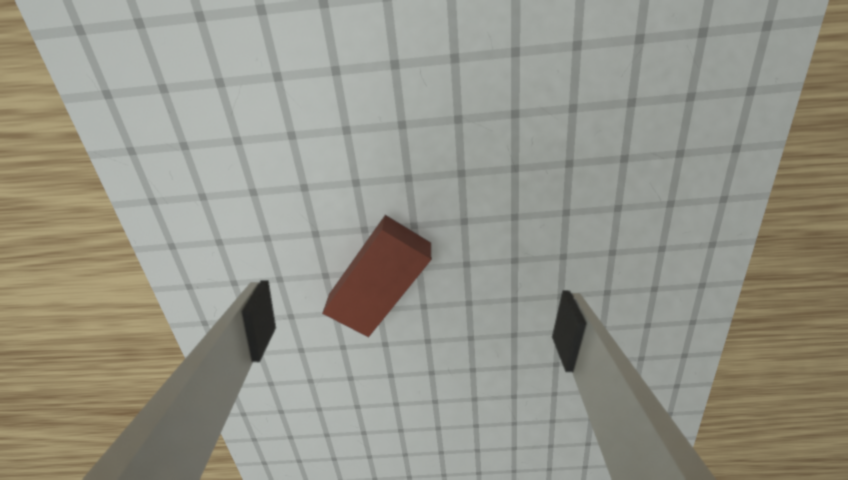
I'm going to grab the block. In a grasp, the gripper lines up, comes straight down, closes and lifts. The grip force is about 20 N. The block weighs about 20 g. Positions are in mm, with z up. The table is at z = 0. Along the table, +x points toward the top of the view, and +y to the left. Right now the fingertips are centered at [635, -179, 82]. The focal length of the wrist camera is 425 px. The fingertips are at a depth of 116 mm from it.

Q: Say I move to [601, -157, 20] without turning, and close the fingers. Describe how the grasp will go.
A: The fingers miss it, and close on air.

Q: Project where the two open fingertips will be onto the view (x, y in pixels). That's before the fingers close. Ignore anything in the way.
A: [281, 281] and [457, 287]
